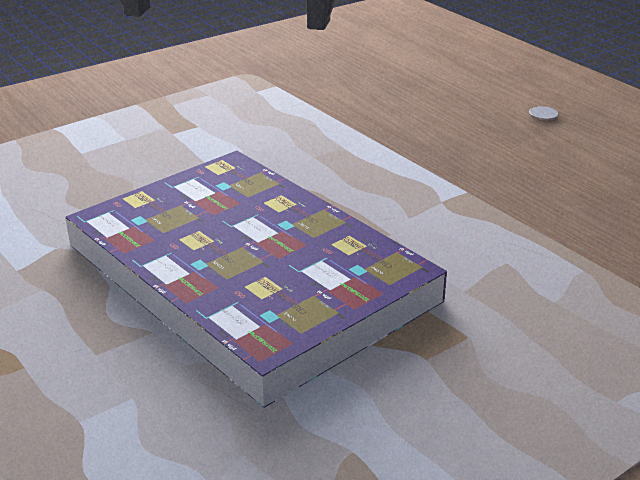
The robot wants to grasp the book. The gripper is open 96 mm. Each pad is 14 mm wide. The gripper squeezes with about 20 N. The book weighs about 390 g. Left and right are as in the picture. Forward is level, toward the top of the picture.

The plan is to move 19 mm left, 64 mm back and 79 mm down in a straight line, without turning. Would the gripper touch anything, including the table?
No.
